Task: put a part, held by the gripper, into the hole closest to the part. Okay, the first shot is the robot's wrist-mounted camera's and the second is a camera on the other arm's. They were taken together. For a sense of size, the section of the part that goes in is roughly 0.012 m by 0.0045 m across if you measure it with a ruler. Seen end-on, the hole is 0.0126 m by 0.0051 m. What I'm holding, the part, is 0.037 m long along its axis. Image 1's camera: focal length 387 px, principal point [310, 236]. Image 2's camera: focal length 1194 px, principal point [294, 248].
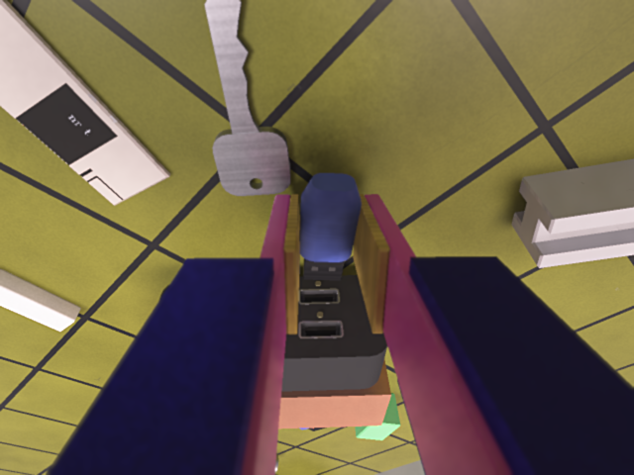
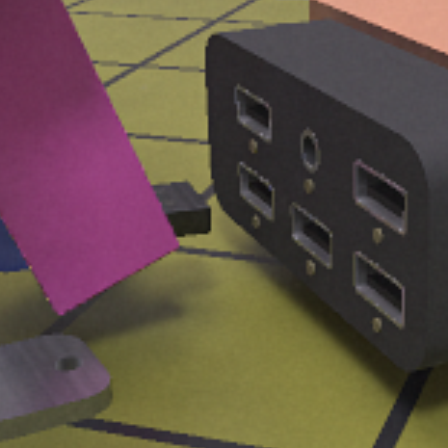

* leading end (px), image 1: [321, 274]
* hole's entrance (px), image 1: [318, 296]
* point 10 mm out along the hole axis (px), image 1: [319, 276]
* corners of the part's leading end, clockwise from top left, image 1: [303, 268], [340, 270], [340, 281], [303, 279]
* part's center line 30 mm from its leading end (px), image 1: [330, 203]
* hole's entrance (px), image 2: [256, 190]
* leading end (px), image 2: [199, 206]
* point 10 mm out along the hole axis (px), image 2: [197, 201]
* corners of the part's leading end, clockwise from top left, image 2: [188, 180], [211, 206], [211, 233], [188, 206]
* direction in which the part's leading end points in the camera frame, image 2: [0.93, -0.12, 0.35]
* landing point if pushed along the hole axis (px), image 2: [254, 196]
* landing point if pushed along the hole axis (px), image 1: [321, 293]

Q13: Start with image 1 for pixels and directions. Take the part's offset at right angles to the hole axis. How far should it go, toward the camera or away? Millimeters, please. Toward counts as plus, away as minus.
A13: +1.3 mm

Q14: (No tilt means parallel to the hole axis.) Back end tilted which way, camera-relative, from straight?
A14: Toward the camera.

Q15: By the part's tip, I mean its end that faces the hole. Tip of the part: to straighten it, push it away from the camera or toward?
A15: Toward

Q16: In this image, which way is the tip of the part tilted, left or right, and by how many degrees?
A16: Left, 3 degrees

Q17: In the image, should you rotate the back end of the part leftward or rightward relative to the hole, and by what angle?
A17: Leftward, 3°

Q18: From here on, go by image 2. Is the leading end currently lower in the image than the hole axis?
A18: yes

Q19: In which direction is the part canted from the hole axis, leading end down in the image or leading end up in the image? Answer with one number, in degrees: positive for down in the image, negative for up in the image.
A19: 4

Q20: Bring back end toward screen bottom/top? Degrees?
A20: Toward screen bottom, 4°
